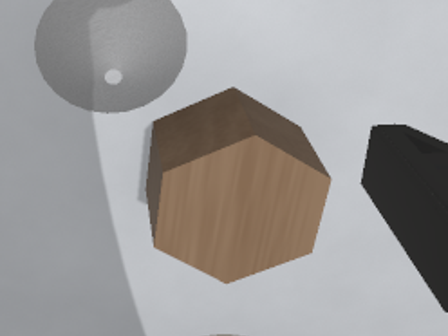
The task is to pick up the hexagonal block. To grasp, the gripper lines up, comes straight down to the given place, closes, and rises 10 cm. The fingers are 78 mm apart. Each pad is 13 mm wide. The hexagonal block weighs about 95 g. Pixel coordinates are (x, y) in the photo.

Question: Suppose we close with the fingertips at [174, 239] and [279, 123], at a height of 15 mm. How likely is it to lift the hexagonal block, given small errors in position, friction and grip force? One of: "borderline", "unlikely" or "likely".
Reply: borderline
